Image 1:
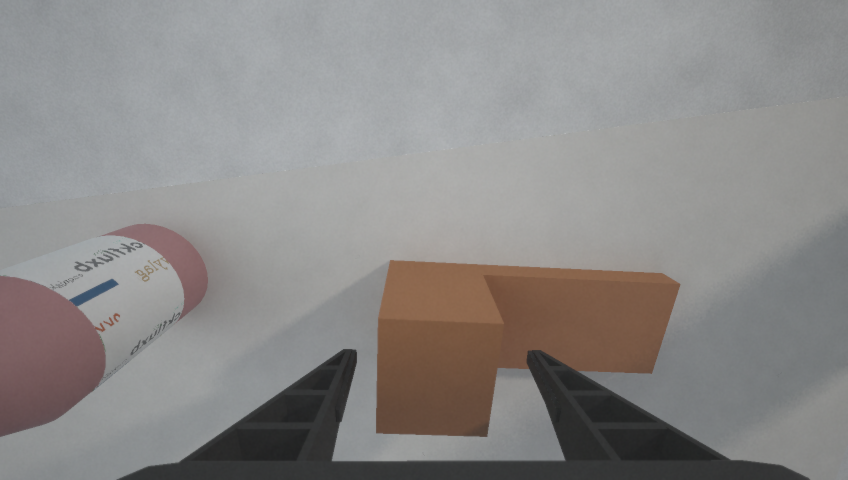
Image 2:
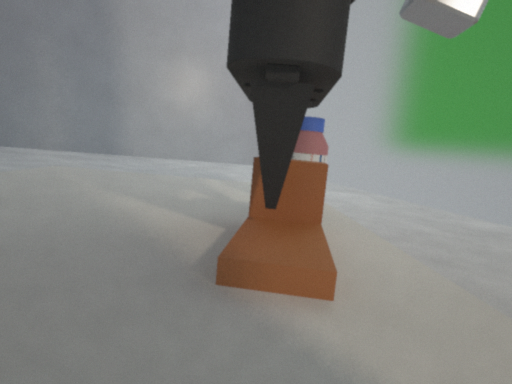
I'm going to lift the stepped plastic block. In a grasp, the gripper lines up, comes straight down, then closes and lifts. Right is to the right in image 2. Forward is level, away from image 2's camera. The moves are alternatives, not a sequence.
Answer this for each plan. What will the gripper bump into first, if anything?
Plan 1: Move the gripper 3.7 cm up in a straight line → Nothing
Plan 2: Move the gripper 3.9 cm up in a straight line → Nothing
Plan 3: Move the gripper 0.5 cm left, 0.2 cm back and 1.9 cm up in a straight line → Nothing
